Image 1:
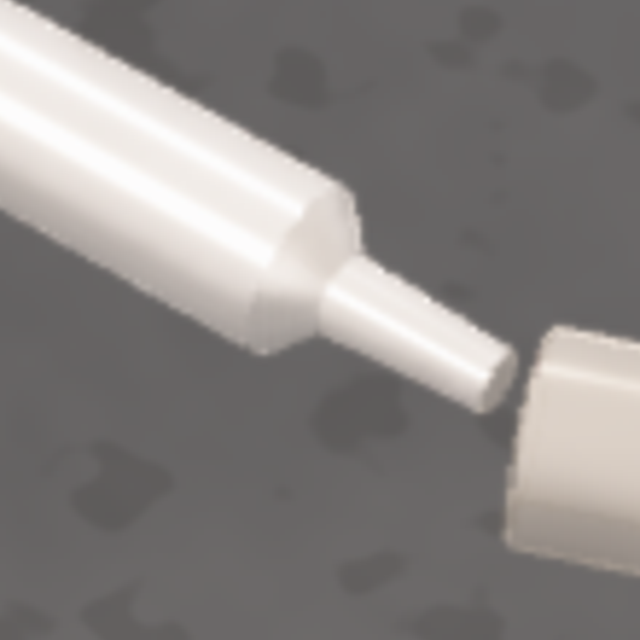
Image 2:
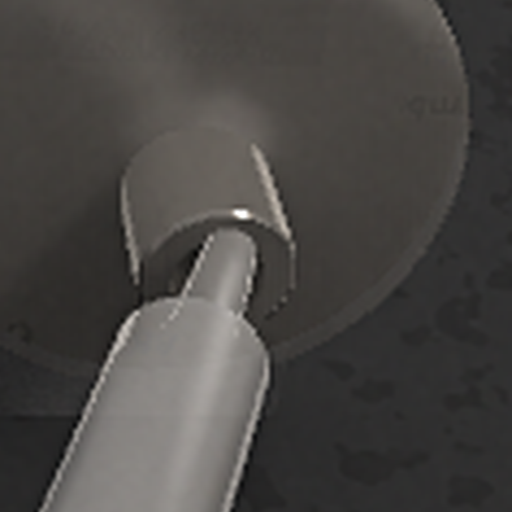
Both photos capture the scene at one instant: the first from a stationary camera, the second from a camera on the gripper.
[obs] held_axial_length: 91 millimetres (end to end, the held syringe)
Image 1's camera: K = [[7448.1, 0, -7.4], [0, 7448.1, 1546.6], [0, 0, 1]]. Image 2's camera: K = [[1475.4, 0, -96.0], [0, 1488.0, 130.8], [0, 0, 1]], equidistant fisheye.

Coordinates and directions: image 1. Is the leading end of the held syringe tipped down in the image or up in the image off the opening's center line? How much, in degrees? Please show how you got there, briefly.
Leading end at (498, 383)
30 mm back along its center line: (97, 156)
If it were straight, that would be at (20, 285)
The difference has a component of 143.4 px up in the image
At about 16.51 px/mm, that's 143.4 / 16.51 = 8.7 mm
Its tail end leans asin(8.7 / 30) = 17° that way, so its leading end points down in the image
Answer: 17° down

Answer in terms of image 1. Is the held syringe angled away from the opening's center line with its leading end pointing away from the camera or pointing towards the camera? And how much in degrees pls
13° towards

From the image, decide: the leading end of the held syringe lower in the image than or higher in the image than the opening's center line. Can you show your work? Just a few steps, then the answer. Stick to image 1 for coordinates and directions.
Leading end at (498, 383), opening at (528, 436)
Gap along the axis ≈ 2.1 mm
Pushed straight in, it lands at (531, 389)
Its miss has a component of 46.7 px up in the image
Scale that way ≈ 16.66 px/mm
Offset = 46.7 / 16.66 = 2.8 mm
Answer: Higher

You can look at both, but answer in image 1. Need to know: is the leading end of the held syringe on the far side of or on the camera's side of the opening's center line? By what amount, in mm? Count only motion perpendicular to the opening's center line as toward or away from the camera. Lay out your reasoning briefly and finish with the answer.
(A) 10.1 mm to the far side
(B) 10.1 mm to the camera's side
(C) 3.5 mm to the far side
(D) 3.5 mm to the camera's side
Image 1: leading end at (498, 383), opening at (528, 436)
Image 2: leading end at (231, 251), opening at (217, 279)
Let g be the gap along the axis, d the offset away from image 1's camera, and s the offset downward in image 1
s ≈ -2.8 mm
In image 1 it looks 2.5 mm out along the axis: 0.99 g - 0.11 d = 2.5
In image 2 it looks 1.6 mm across the axis (right is positive): -0.86 d + 0.51 s = 1.6
Solving: g = 2.1 mm, d = -3.5 mm
Answer: D
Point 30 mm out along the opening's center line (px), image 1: (54, 339)
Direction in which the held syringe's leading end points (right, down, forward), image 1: [0.81, 0.51, -0.30]
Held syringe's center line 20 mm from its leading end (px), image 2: (175, 408)
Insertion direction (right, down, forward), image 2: [0.01, -0.54, 0.84]
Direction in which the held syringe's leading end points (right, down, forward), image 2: [0.37, -0.48, 0.80]
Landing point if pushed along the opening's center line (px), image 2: (226, 235)
